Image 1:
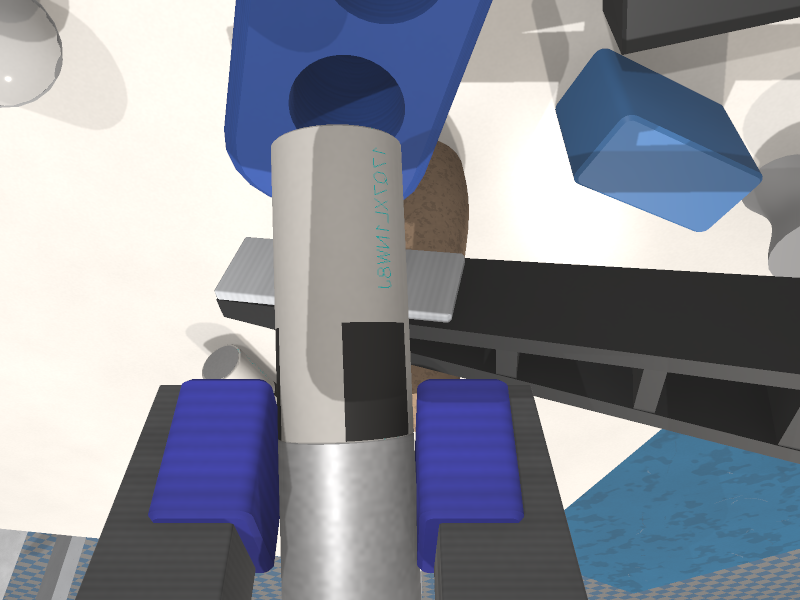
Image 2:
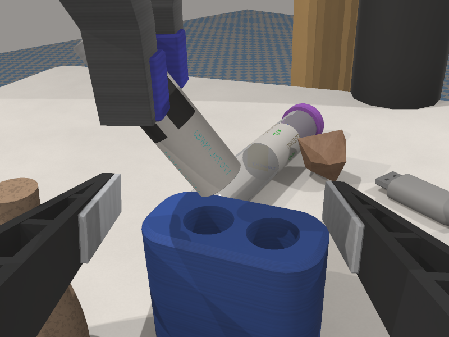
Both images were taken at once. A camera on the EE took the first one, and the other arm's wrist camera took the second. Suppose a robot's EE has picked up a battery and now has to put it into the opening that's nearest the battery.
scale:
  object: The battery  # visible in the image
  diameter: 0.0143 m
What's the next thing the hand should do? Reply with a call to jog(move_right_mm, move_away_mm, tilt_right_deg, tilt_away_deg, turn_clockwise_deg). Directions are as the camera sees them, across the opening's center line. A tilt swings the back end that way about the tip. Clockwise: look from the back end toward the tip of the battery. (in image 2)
jog(-3.9, 0.4, 35, -3, 0)
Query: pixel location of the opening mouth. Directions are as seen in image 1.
[347, 109]
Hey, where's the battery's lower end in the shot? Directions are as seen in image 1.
[336, 146]
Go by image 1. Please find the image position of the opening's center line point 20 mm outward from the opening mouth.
[337, 213]
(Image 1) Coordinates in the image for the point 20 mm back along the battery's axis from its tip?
[342, 326]
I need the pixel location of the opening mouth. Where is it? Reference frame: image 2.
[208, 219]
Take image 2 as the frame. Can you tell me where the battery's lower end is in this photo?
[220, 179]
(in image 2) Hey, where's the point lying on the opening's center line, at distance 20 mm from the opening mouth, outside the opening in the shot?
[205, 157]
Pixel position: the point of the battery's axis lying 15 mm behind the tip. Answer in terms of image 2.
[186, 139]
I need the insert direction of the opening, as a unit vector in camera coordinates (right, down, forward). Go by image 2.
[0.03, 0.89, 0.46]
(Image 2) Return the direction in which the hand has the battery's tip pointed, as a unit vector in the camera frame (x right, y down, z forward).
[0.59, 0.72, 0.35]
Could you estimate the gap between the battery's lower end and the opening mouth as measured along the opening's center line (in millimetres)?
13
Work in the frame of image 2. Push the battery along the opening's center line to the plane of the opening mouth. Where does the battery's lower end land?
[222, 219]
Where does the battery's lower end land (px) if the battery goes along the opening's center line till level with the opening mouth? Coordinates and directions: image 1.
[343, 81]
